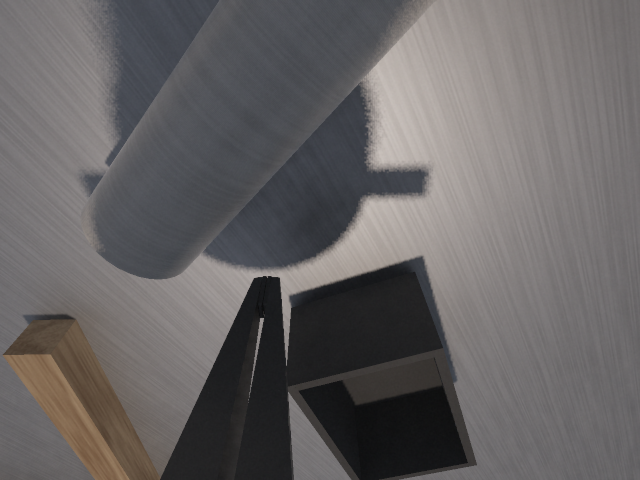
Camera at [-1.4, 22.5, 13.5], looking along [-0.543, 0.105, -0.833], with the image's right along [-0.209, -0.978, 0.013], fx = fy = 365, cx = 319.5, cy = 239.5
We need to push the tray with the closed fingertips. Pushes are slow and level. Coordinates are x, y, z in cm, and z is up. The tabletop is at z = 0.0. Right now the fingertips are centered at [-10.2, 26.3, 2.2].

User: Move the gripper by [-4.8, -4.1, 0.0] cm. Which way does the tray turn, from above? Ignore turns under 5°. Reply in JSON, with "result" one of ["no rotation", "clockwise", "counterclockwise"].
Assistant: {"result": "clockwise"}
